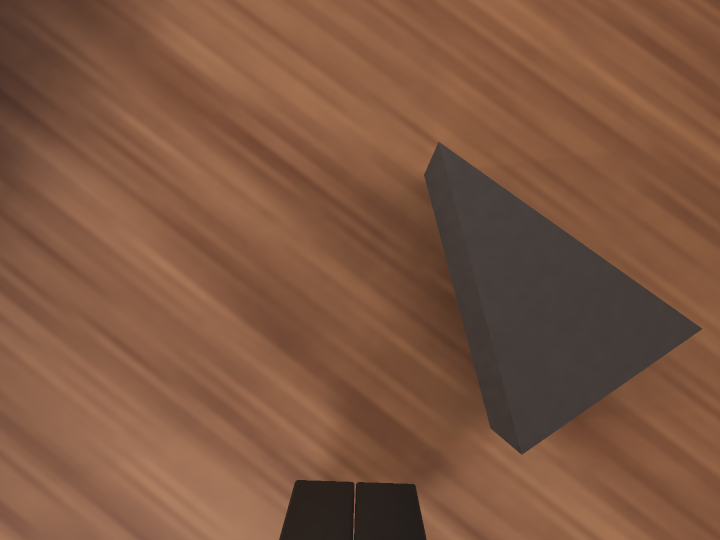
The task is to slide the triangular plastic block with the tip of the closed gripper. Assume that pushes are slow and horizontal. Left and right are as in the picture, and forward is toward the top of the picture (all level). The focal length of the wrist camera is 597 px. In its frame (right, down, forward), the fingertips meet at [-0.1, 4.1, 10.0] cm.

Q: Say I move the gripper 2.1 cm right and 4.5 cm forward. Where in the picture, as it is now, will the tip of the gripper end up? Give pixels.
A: [472, 247]

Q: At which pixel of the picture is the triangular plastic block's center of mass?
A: [533, 307]

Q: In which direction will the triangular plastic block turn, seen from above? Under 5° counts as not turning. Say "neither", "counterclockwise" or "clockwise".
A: clockwise
